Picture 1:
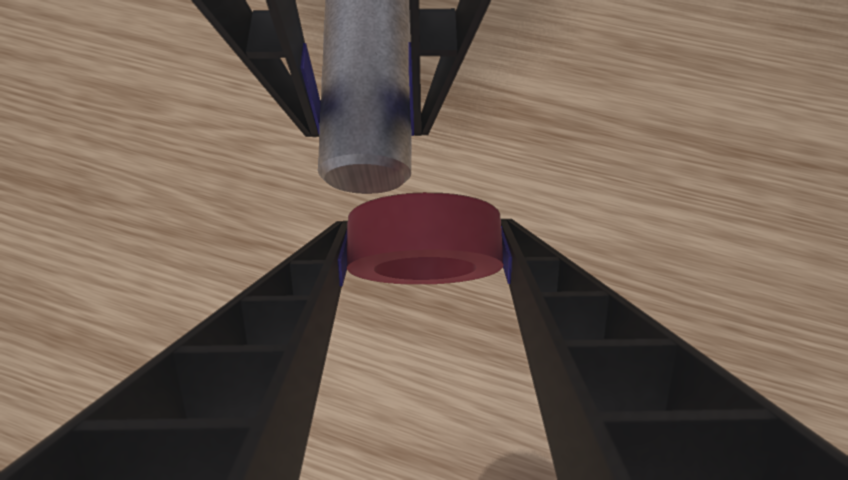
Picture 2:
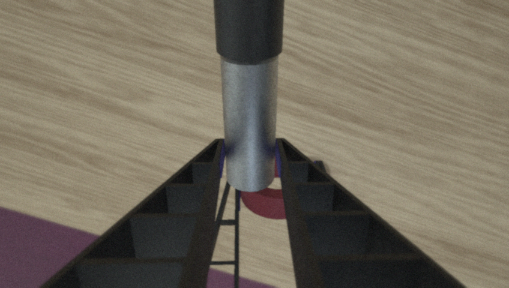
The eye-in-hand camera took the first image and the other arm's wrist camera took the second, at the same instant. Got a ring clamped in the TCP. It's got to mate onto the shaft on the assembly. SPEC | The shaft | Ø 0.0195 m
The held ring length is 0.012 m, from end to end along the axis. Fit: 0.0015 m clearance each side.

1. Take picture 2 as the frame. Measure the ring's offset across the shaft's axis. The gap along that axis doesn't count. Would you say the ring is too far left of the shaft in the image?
No

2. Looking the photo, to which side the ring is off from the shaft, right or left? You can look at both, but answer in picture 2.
Right

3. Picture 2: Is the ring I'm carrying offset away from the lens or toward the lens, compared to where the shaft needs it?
It's offset away from the lens.
